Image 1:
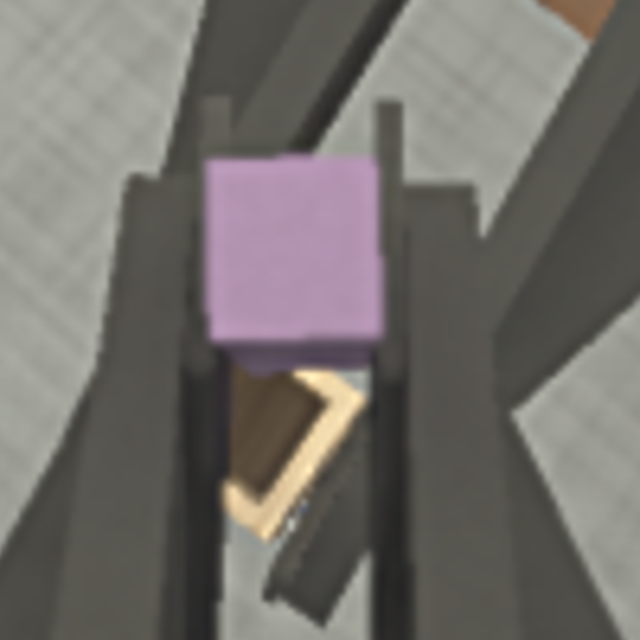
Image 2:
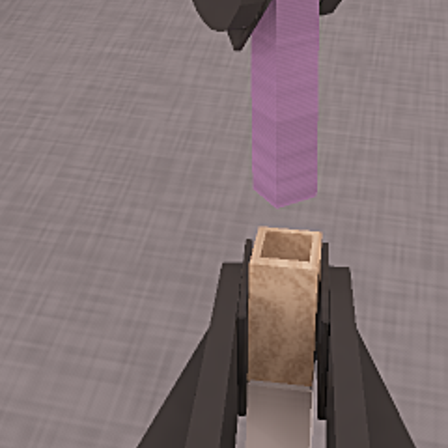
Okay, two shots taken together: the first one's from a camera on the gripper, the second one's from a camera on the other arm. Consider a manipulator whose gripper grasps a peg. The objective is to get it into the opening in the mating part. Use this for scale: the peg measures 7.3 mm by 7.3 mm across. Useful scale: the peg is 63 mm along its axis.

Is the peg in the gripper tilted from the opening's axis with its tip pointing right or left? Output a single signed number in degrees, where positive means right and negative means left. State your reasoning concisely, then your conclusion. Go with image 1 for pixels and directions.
Tip at x=305, y=311
50 mm back along its center line: x=296, y=264
If it were straight, that would be at x=271, y=244
The difference has a component of 24.9 px right
At about 21.12 px/mm, that's 24.9 / 21.12 = 1.2 mm
Its back end leans asin(1.2 / 50) = 1° that way, so its tip points left
So: -1
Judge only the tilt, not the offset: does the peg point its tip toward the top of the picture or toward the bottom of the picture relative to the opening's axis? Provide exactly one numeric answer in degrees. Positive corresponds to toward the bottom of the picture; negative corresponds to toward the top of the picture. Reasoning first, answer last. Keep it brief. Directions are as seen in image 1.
Tip at x=305, y=311
50 mm back along its center line: x=296, y=264
If it were straight, that would be at x=271, y=244
The difference has a component of 20.6 px toward the bottom of the picture
At about 22.3 px/mm, that's 20.6 / 22.3 = 0.9 mm
Its back end leans asin(0.9 / 50) = 1° that way, so its tip points toward the top of the picture
So: -1
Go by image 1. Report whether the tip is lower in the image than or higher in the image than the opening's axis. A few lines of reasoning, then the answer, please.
Tip at x=305, y=311, opening at x=247, y=414
Gap along the axis ≈ 14.1 mm
Pushed straight in, it lands at x=311, y=324
Its miss has a component of 90.5 px toward the top of the picture
Scale that way ≈ 15.65 px/mm
Offset = 90.5 / 15.65 = 5.8 mm
So: Higher
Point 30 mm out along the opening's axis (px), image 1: x=220, y=399
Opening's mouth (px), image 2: x=287, y=245
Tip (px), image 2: x=284, y=192
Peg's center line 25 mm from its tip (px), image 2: x=284, y=40
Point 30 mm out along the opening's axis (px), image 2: x=292, y=81
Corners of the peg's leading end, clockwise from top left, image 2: x=252, y=188, x=291, y=177, x=316, y=196, x=276, y=208
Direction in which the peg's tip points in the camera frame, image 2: [0.01, 0.96, 0.29]
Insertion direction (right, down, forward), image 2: [-0.02, 0.96, 0.29]
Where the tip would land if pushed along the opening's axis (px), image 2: x=281, y=270
